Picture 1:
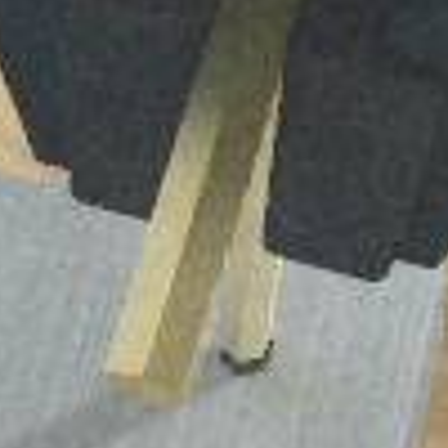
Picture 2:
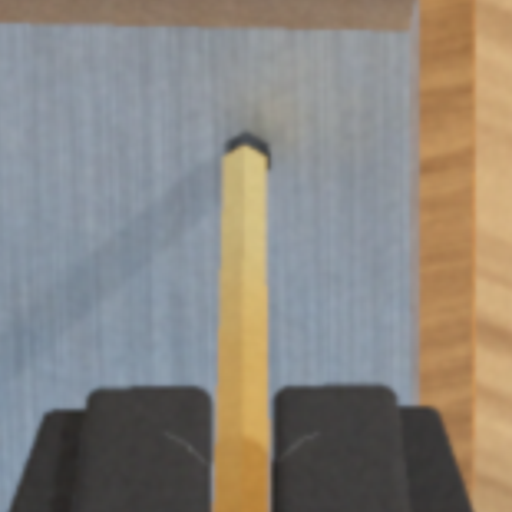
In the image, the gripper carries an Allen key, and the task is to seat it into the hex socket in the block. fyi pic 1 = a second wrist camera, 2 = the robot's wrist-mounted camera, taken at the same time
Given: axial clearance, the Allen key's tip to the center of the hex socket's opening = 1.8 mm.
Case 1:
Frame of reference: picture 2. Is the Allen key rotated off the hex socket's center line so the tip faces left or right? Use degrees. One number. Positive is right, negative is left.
-8
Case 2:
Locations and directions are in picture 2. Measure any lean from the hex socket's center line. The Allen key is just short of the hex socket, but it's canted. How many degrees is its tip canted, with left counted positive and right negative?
+8°
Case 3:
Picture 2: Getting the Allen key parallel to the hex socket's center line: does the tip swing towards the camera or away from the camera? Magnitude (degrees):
Away, 2°
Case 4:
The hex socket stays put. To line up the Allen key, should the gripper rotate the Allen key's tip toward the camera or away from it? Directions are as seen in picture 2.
Rotate the tip 2° away from the camera.
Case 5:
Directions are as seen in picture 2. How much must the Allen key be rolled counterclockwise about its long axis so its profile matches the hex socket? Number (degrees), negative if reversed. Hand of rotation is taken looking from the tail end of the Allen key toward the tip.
2
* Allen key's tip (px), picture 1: [245, 339]
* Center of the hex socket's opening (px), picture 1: [245, 351]
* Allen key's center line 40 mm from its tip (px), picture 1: [276, 95]
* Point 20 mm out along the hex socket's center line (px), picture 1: [222, 219]
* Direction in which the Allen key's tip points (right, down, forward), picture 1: [-0.09, 0.38, 0.92]
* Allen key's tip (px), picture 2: [244, 166]
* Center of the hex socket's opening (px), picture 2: [246, 156]
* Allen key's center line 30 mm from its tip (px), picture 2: [242, 416]
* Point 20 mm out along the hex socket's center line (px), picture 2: [204, 286]
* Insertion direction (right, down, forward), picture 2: [0.08, -0.19, 0.98]
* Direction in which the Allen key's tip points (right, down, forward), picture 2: [-0.05, -0.26, 0.96]
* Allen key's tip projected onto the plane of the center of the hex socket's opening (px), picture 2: [247, 155]
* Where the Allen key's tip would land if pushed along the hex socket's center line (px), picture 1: [247, 350]
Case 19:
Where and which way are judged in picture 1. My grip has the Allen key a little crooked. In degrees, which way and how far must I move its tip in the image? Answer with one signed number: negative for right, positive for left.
-5°
